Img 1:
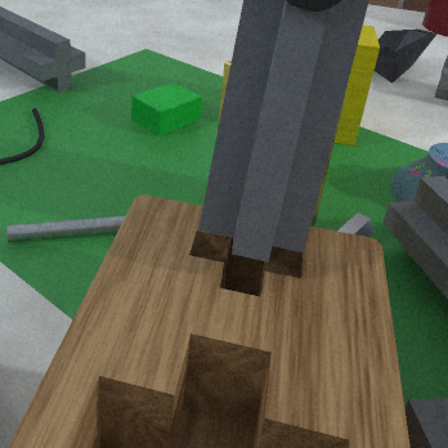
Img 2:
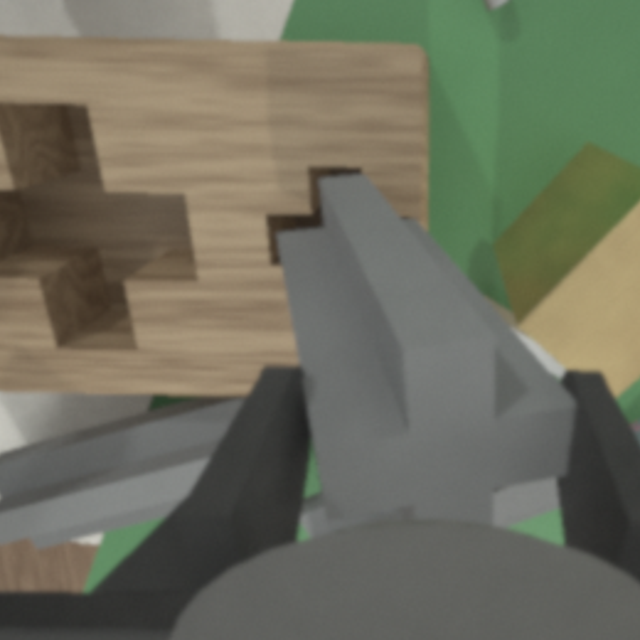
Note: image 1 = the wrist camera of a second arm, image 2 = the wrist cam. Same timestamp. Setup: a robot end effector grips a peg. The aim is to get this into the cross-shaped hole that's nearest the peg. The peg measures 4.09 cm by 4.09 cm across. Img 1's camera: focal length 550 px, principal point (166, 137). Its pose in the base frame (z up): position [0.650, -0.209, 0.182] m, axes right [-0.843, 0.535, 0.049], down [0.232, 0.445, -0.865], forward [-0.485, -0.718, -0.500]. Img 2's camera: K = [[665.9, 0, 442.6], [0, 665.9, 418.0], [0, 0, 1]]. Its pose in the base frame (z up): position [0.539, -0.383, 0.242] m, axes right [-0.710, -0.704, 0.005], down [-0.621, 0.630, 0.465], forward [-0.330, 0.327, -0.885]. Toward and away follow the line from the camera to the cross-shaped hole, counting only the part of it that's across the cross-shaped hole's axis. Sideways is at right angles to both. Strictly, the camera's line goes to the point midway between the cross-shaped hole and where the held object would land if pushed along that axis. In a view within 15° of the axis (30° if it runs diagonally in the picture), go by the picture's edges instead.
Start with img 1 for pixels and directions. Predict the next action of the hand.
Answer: Swing the peg's back end 3 degrees left and 15 degrees toward the camera, pivoting on its tip. Twist it 4 degrees clockwise, as seen from its back end. Move the peg 4.1 mm toward the camera. Then guide it straight in.

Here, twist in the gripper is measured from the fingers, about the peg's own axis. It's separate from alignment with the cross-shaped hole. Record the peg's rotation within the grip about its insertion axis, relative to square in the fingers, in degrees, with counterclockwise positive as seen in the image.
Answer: +3°

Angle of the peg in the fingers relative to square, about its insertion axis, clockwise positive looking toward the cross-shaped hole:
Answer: -3°

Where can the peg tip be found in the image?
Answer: (250, 234)

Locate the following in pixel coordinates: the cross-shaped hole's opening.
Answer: (246, 253)

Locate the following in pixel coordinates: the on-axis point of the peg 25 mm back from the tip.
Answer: (263, 175)

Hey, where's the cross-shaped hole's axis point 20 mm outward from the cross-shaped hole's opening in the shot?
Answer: (253, 213)

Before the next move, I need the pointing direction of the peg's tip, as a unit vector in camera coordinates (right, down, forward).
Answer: [-0.16, 0.95, 0.28]

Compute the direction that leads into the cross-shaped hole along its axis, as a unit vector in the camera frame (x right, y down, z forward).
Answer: [-0.05, 0.86, 0.50]

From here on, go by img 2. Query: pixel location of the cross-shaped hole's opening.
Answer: (338, 241)

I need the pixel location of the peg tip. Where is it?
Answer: (349, 247)

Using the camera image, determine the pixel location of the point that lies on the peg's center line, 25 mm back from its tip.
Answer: (362, 274)

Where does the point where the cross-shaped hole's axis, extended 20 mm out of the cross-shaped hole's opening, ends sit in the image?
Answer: (329, 257)

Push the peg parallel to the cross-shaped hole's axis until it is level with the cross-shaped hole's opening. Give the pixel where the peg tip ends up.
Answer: (352, 242)

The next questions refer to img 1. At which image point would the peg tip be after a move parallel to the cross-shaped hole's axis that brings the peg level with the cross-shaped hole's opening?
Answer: (248, 246)

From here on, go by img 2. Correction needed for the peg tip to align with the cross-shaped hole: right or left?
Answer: left
